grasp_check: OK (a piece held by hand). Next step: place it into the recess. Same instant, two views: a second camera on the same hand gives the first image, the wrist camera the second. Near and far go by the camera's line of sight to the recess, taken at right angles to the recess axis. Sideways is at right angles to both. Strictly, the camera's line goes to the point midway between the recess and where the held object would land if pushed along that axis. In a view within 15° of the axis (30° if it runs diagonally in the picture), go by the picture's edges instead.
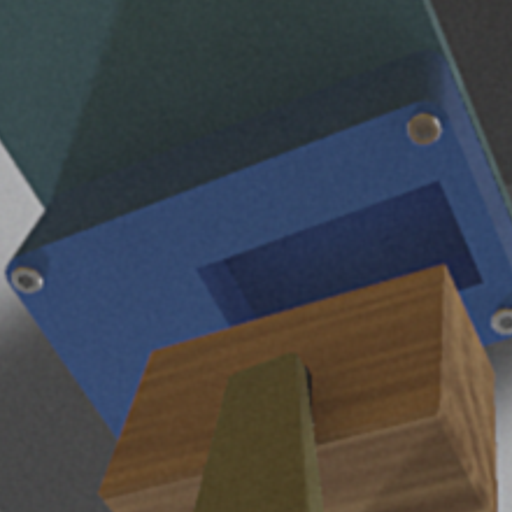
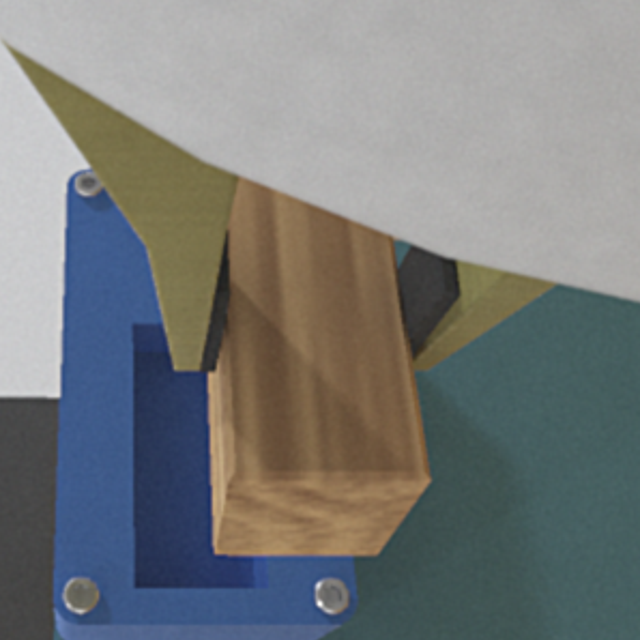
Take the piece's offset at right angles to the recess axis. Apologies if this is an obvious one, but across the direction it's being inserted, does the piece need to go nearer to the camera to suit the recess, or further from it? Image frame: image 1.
further
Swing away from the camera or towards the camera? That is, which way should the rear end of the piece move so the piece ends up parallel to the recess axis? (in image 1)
Towards
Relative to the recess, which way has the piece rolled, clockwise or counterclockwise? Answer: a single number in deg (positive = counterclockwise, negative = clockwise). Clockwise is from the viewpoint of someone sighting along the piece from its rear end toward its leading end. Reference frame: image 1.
-1
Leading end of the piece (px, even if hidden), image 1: [321, 358]
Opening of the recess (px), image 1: [339, 275]
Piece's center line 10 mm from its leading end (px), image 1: [315, 396]
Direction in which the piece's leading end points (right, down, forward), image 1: [0.07, -0.59, 0.81]
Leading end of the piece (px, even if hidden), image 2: [282, 389]
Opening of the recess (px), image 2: [196, 447]
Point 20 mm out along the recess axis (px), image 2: [207, 416]
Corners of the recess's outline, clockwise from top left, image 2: [132, 323], [250, 325], [268, 588], [134, 588]
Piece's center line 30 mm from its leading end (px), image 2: [305, 303]
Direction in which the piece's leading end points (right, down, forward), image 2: [0.02, 0.51, 0.86]
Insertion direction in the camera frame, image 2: [-0.05, 0.46, 0.88]
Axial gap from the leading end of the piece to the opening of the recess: 47 mm
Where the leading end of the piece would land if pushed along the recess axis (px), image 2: [241, 469]
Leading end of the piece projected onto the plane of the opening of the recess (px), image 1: [341, 234]
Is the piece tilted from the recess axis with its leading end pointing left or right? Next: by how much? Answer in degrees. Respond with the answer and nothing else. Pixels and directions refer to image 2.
Right, 5 deg
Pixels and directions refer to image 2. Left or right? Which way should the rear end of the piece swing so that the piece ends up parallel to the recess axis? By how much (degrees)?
Right, 5 deg
